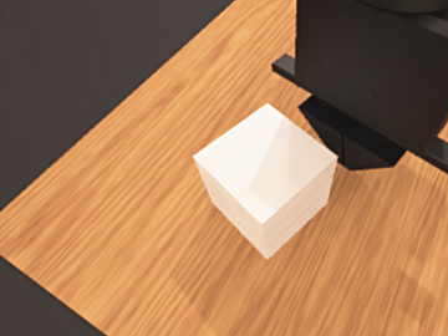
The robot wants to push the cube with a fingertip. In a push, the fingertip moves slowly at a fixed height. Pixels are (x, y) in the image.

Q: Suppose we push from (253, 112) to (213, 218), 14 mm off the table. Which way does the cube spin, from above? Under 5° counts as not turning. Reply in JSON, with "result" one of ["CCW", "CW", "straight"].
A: {"result": "CCW"}

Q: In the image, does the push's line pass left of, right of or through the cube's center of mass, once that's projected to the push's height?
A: Left of it

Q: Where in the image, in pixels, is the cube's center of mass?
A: (267, 182)
